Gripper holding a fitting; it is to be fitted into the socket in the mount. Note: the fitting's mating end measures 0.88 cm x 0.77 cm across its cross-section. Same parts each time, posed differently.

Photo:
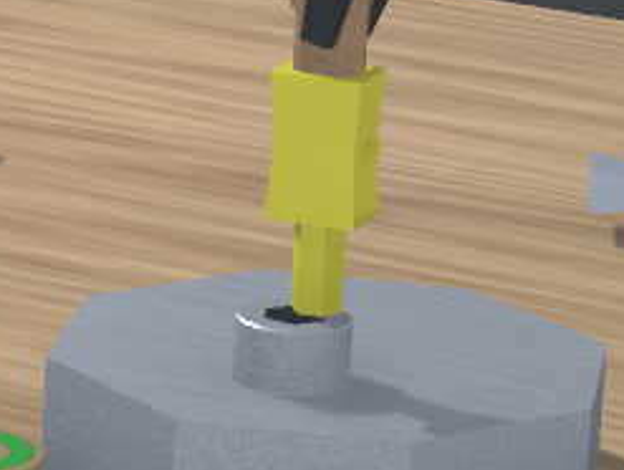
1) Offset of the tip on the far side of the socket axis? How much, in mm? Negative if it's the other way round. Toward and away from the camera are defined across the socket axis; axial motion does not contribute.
1.6
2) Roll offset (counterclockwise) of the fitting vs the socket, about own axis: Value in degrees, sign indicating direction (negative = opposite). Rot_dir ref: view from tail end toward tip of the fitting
11.4
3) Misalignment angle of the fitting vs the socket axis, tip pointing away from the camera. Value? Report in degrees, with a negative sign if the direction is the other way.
-0.2
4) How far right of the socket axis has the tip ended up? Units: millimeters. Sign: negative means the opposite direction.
3.5
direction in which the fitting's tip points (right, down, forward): [-0.03, 0.97, 0.25]

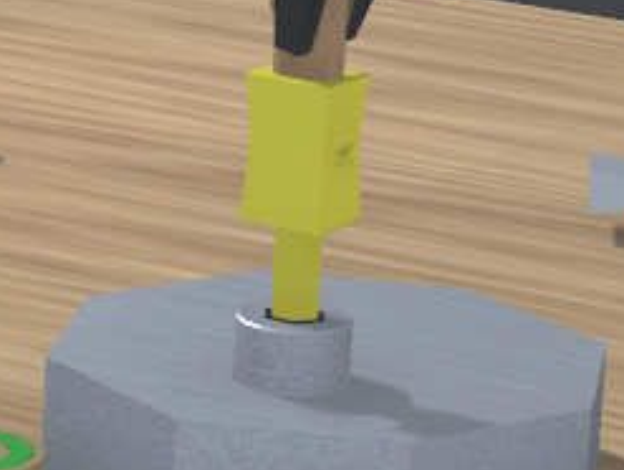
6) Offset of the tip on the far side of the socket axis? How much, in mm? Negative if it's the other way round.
0.0
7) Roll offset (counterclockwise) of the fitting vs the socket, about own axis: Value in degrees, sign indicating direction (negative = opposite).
0.0
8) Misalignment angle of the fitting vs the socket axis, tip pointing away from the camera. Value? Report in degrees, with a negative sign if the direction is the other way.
0.0
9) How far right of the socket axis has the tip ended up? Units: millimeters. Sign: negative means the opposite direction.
0.0
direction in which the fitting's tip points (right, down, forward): [-0.04, 0.97, 0.25]
